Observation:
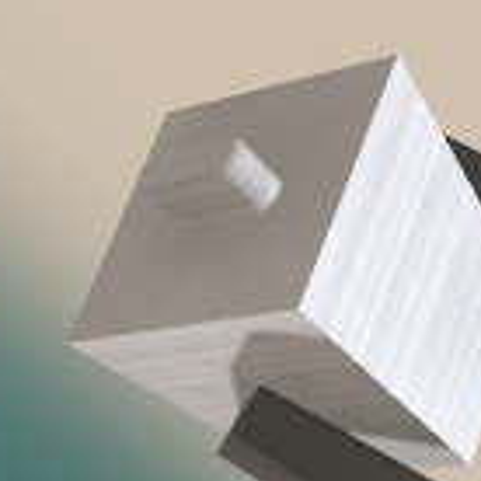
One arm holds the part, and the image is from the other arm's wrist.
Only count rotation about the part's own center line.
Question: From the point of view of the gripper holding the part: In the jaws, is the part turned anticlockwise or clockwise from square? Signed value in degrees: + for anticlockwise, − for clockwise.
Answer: -11
